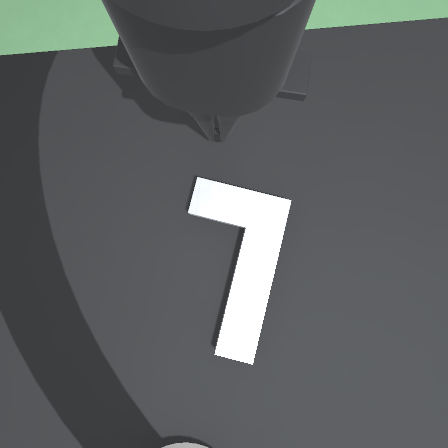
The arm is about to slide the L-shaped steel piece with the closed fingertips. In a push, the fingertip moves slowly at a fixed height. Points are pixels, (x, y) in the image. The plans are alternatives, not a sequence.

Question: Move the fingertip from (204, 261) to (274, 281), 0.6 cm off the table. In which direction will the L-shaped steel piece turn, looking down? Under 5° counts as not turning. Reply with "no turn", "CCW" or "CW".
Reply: CCW

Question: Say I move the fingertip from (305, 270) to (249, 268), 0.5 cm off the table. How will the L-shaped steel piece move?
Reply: It slides, and turns clockwise by about 15° (seen from above).

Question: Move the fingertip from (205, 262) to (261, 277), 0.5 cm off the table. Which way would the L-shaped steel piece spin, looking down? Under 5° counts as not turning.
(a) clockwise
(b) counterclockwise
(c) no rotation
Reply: b

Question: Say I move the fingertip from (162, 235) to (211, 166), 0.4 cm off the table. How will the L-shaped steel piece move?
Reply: It slides, and turns clockwise by about 10° (seen from above).

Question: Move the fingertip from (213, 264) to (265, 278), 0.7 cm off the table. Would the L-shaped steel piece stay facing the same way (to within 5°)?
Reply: No

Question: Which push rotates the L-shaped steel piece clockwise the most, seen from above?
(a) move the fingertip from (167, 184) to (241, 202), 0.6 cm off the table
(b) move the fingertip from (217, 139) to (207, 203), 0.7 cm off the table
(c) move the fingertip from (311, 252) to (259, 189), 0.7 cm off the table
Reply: (a)
